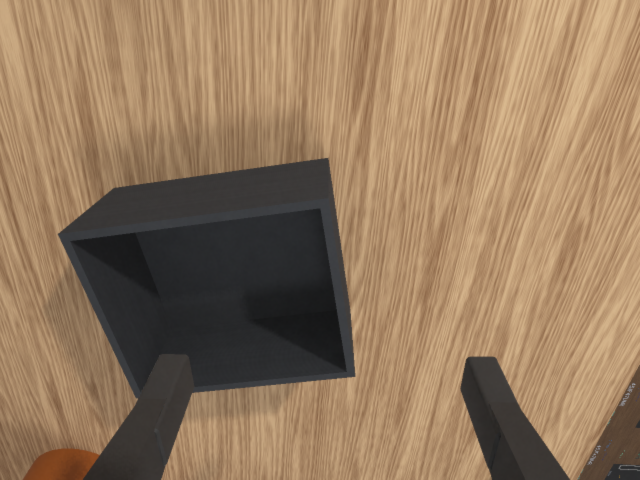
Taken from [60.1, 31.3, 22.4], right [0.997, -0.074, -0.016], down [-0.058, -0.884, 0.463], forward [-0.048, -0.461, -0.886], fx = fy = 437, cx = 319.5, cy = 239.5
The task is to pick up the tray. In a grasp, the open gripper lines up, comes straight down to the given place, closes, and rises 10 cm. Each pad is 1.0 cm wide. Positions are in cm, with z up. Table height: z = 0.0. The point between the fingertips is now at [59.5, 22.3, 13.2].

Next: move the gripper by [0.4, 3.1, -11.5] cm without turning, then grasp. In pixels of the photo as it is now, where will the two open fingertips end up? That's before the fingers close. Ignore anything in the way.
[252, 148] and [411, 148]

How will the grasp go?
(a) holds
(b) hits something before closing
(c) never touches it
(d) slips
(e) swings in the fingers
c

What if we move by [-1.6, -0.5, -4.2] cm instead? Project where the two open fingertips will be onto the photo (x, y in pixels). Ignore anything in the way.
[185, 300] and [387, 302]
